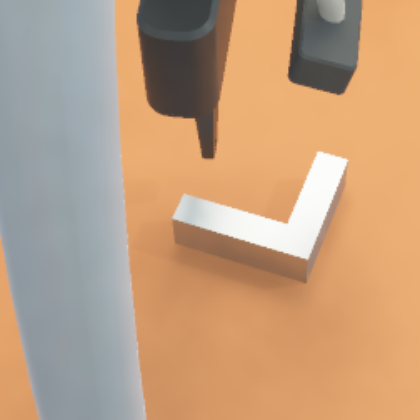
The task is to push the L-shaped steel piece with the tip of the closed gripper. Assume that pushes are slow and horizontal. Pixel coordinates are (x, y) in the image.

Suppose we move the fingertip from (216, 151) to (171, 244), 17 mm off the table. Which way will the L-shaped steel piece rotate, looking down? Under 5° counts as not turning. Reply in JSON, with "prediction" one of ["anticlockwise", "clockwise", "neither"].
{"prediction": "anticlockwise"}
